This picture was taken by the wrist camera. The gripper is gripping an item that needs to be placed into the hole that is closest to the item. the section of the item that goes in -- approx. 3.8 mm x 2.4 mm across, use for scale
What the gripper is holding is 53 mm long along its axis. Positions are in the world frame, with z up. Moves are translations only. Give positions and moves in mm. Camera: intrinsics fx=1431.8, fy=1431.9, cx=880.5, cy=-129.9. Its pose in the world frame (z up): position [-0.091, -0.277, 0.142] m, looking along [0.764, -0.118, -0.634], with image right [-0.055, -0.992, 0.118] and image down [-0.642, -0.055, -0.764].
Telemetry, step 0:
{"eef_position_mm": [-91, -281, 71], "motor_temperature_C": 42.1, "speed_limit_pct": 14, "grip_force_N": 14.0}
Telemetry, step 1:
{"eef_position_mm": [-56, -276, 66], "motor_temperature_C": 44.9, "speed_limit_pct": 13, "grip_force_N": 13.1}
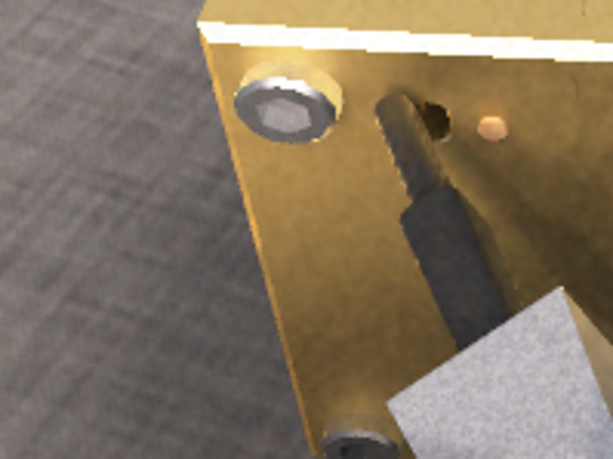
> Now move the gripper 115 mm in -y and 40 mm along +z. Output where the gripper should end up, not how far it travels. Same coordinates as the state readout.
[-56, -391, 106]
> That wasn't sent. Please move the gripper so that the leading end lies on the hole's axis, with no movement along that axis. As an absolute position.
[-56, -278, 63]
